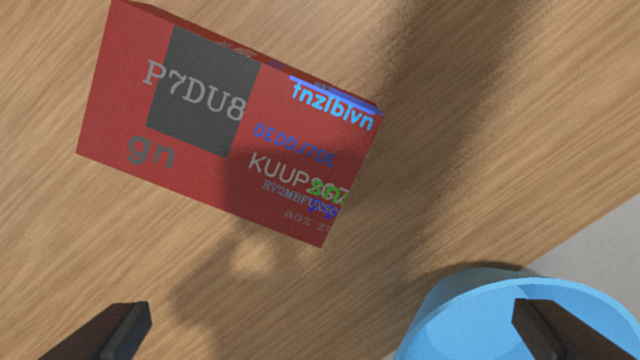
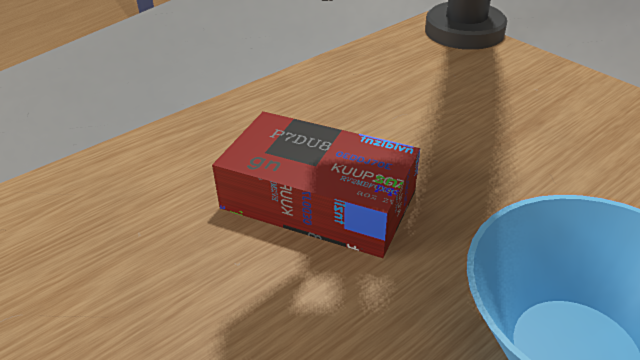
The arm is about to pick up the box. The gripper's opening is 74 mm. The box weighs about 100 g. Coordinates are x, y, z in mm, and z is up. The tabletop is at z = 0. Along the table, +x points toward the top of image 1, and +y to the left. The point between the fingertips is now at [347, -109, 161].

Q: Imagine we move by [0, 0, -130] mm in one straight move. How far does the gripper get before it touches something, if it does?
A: About 120 mm
